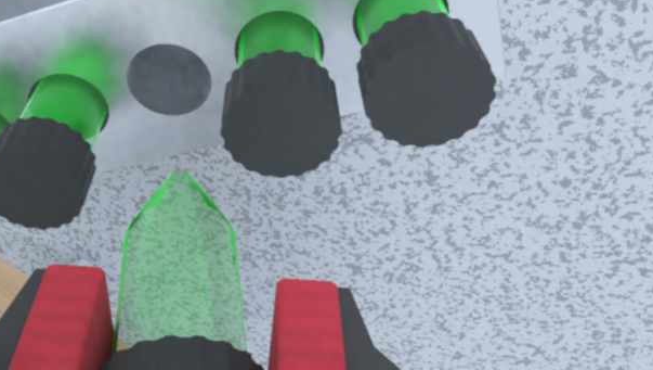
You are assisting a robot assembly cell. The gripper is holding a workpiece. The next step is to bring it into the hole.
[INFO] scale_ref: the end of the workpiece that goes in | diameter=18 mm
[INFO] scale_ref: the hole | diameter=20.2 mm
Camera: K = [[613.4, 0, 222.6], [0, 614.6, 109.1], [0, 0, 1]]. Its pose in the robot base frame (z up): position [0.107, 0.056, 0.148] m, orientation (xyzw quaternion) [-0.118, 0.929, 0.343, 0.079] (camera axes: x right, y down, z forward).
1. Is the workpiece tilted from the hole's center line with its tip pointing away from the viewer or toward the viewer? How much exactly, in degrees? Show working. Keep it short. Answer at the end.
If it were straight, the workpiece would be seen about 43° from end-on
It's seen about 39° from end-on
Its back end leans 43 - 39 = 4° toward the viewer, so its tip points away from the viewer
So: Away, 4°
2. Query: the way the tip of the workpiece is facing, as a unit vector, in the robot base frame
[0.26, 0.16, -0.95]
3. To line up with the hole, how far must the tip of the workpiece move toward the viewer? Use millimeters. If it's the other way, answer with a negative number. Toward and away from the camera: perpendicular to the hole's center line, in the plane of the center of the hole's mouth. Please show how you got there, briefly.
Tip at (180, 179), hole at (169, 81)
Gap along the axis ≈ 36.9 mm
Pushed straight in, it lands at (199, 71)
Its miss has a component of 15.7 px toward the viewer
Scale that way ≈ 3.57 px/mm
Offset = 15.7 / 3.57 = 4.4 mm
So: -4.4
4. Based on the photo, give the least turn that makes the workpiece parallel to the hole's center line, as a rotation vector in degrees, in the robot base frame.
[-4, 6, 0]
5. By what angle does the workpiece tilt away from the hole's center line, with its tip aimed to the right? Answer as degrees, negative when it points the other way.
-6
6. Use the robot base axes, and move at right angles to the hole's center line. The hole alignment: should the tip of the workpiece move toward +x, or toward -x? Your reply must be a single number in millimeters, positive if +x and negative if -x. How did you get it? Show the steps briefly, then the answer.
Move to the right ≈ -6.5 mm, along [-0.99, 0.04, -0.15]
Move away from the viewer ≈ 4.4 mm, along [0.03, 1.00, 0.09]
x: -6.5 × -0.99 + 4.4 × 0.03 = 6.6 mm
So: +6.6
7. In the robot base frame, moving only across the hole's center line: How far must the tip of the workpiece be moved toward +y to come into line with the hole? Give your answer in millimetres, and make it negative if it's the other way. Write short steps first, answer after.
Move to the right ≈ -6.5 mm, along [-0.99, 0.04, -0.15]
Move away from the viewer ≈ 4.4 mm, along [0.03, 1.00, 0.09]
y: -6.5 × 0.04 + 4.4 × 1.0 = 4.1 mm
So: +4.1
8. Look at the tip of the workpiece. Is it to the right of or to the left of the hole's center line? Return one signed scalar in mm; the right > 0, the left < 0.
+6.5
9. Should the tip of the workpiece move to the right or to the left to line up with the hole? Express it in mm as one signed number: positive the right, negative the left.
-6.5
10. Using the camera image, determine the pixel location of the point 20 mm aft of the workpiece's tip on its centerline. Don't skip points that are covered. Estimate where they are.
(180, 261)
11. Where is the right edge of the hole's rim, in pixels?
(210, 90)
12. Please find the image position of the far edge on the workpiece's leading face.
(178, 188)
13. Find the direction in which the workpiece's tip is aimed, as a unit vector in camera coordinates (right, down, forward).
[-0.06, -0.54, 0.84]
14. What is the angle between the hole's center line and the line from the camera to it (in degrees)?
34°
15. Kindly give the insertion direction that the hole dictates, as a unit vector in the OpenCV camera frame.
[0.06, -0.59, 0.81]
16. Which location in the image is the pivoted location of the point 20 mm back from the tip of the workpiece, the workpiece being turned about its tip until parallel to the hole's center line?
(165, 265)
